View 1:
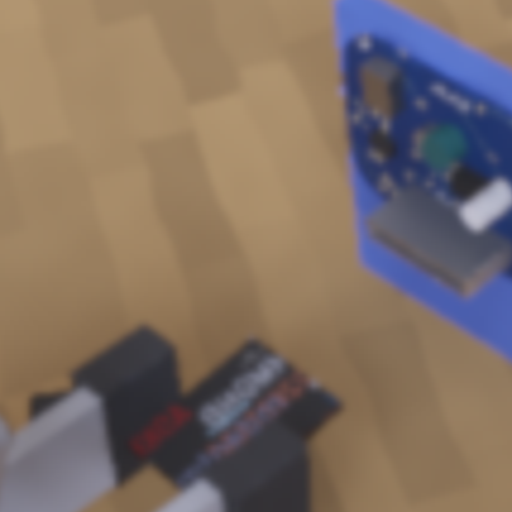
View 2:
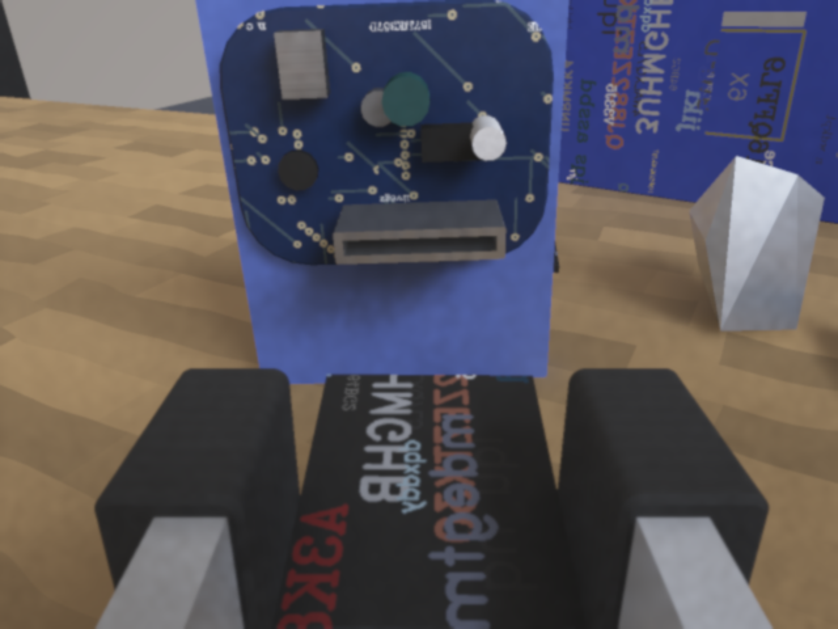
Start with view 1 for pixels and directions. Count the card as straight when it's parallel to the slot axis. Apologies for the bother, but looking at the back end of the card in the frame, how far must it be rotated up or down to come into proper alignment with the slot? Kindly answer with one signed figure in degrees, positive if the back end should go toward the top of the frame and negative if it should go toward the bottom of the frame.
+2°
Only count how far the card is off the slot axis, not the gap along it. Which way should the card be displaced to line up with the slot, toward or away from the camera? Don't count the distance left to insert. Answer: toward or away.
toward
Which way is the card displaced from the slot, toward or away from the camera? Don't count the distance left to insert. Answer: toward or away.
away
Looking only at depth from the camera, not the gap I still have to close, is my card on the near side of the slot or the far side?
It's on the far side.
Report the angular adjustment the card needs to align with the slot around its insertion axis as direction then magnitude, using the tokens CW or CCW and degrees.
CCW 2
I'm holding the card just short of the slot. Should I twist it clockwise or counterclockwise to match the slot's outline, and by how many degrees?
Counterclockwise, 2 degrees.
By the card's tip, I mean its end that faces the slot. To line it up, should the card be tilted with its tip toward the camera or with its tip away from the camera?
Tilt it 4° with its tip away from the camera.
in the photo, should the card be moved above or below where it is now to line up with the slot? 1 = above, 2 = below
1
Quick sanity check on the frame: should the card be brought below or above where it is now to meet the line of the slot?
Above
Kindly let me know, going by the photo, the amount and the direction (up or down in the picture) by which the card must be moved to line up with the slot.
Up, 3.2 mm
